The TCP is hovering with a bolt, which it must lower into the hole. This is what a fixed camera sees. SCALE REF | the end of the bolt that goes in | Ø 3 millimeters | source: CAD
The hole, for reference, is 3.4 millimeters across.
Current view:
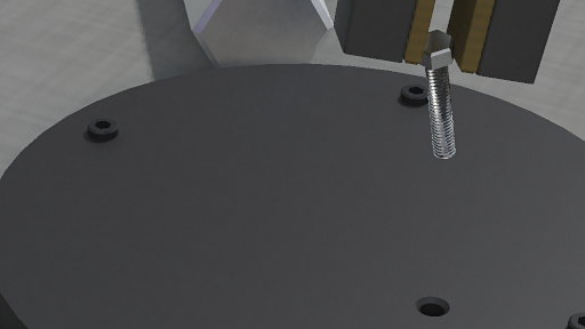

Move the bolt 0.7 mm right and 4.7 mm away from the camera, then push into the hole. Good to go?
Not yet. That move goes the wrong way. Tilt the bolt's rear end 8.5° right and 13.3° away from the camera, pivoting on its tip. Move the bolt 0.7 mm right and 4.7 mm toward the camera. Then slide it straight in.
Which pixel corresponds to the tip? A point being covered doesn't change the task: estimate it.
[444, 152]
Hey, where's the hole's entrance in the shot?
[432, 306]
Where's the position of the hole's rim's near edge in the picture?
[431, 313]
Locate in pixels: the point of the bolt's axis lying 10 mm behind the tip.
[439, 96]
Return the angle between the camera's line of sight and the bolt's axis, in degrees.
47.1°
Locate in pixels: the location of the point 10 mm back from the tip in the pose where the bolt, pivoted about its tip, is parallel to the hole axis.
[451, 86]
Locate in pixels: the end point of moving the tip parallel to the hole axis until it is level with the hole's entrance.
[429, 286]
